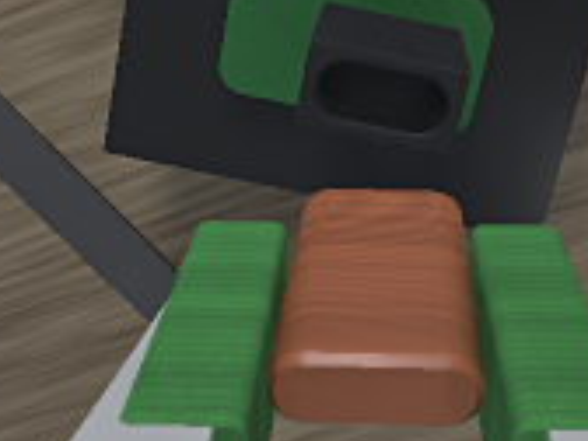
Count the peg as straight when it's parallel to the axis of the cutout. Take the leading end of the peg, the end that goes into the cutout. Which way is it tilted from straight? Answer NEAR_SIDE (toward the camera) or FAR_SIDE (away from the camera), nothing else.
NEAR_SIDE
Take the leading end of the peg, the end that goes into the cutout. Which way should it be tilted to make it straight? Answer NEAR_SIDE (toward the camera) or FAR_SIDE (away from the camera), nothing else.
FAR_SIDE
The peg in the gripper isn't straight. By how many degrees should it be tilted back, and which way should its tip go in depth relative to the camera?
2.4°, tip away from the camera
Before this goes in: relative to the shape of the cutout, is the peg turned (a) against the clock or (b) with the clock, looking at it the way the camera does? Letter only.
a
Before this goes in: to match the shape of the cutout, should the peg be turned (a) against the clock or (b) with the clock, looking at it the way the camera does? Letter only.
b
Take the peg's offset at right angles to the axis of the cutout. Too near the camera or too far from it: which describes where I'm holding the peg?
Too far from it.
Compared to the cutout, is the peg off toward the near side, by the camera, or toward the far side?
Toward the far side, 1.3 mm.
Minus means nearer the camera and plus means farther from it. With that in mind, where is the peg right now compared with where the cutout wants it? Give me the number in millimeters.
+1.3 mm
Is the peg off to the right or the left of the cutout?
It's off to the right.
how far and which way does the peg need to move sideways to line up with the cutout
1.0 mm left
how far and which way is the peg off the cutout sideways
1.0 mm right
